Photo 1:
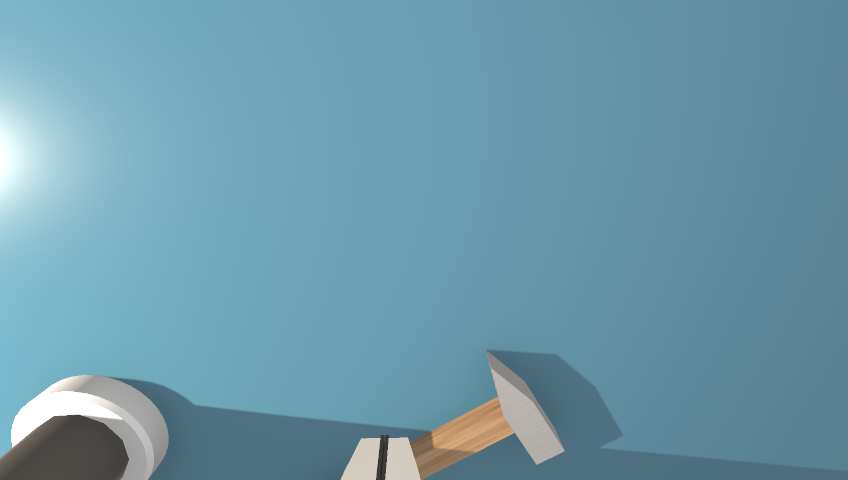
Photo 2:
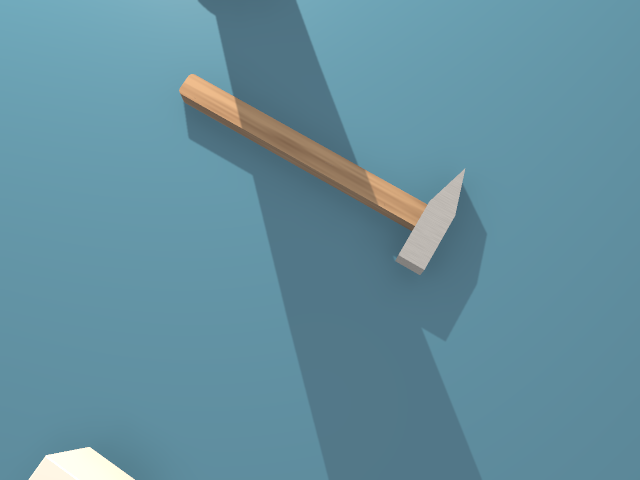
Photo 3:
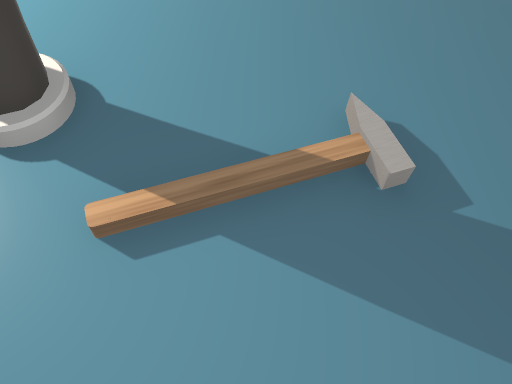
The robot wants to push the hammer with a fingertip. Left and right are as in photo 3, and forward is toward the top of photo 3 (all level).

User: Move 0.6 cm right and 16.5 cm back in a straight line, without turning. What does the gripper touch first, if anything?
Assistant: Nothing
